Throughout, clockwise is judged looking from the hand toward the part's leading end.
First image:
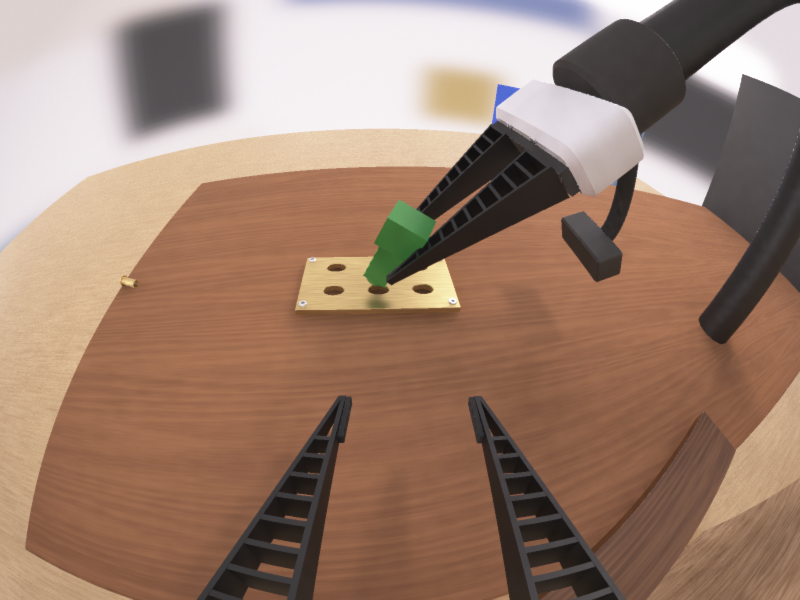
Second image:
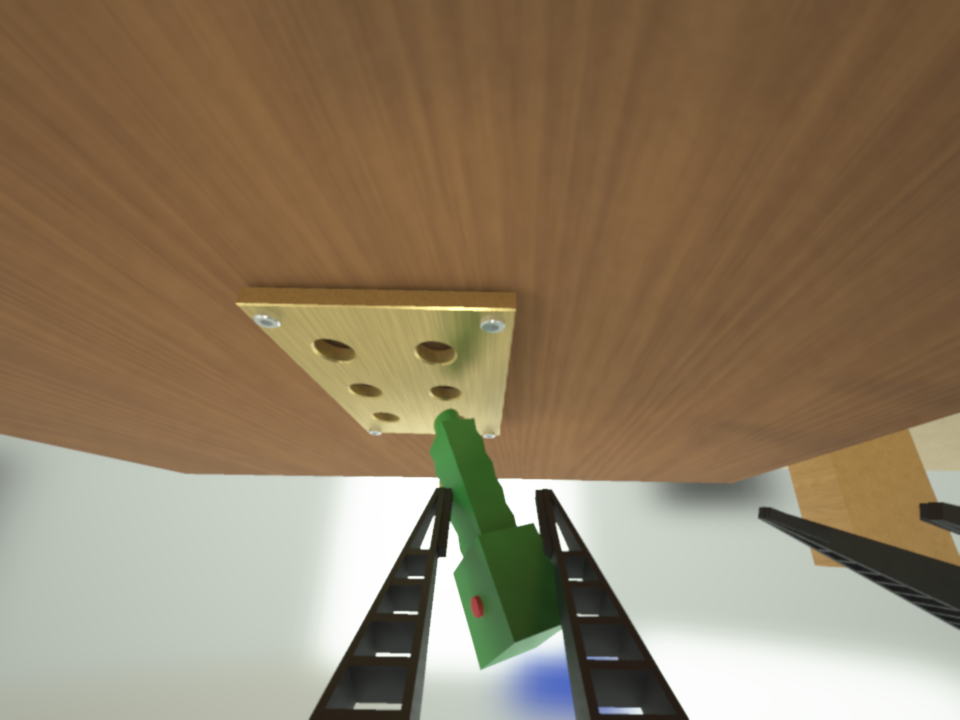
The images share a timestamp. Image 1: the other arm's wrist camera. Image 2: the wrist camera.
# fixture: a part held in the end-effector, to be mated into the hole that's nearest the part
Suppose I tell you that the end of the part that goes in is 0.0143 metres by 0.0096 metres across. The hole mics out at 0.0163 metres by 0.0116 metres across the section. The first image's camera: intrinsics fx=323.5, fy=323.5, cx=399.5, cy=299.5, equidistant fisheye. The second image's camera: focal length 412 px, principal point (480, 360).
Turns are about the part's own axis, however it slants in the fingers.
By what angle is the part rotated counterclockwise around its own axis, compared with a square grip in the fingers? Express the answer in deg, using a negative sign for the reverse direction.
-19
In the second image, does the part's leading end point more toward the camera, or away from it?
Away
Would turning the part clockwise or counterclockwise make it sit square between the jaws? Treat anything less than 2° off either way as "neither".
Counterclockwise
